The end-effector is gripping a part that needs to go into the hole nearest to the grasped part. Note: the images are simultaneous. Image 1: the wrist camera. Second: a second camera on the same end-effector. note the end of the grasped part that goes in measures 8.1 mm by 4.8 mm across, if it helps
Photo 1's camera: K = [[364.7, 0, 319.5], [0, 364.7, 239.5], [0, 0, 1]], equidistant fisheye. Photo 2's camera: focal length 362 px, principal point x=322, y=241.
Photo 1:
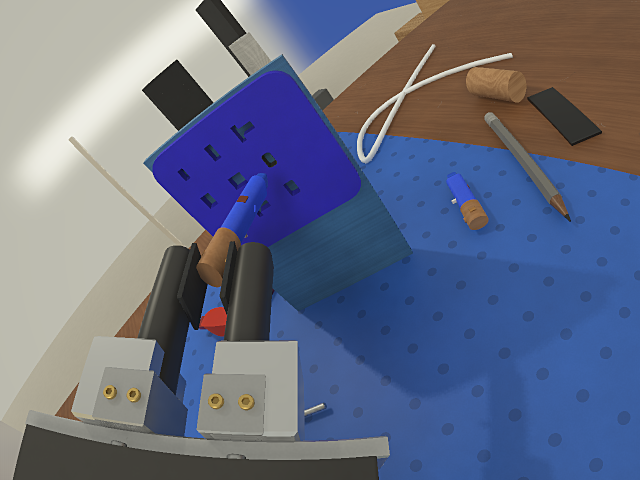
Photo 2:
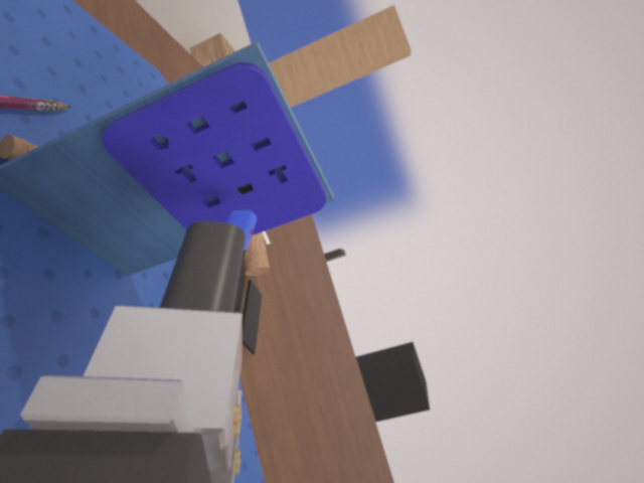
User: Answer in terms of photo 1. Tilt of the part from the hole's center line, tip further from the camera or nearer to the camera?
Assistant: nearer
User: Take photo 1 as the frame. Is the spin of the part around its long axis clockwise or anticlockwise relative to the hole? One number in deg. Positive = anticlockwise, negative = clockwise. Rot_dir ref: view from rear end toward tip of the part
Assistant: -30
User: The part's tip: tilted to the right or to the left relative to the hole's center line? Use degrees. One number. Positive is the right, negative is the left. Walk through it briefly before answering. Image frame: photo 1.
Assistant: Tip at x=263, y=178
50 mm back along its center line: x=220, y=254
If it were straight, that would be at x=259, y=243
The difference has a component of 39.9 px to the left
At about 2.57 px/mm, that's 39.9 / 2.57 = 15.5 mm
Its rear end leans asin(15.5 / 50) = 18° that way, so its tip points to the right
Final answer: 18
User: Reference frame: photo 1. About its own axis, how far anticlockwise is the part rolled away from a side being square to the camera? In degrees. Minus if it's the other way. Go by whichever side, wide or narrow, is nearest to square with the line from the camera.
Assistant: 32
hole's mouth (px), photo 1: x=269, y=160
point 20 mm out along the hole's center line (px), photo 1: x=268, y=177
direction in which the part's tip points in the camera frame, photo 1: [0.24, -0.71, 0.66]
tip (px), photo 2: x=245, y=212
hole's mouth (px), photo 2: x=245, y=189
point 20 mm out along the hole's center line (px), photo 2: x=244, y=213
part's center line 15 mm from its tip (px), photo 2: x=240, y=225
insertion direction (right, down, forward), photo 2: [-0.11, -0.74, 0.66]
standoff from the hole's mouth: 21.7 mm
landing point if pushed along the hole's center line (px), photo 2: x=246, y=186
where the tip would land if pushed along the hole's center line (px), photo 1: x=265, y=159
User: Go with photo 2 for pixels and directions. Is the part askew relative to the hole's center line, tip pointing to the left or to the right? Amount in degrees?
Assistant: right, 8°
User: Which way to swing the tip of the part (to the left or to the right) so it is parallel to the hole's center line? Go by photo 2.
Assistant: left
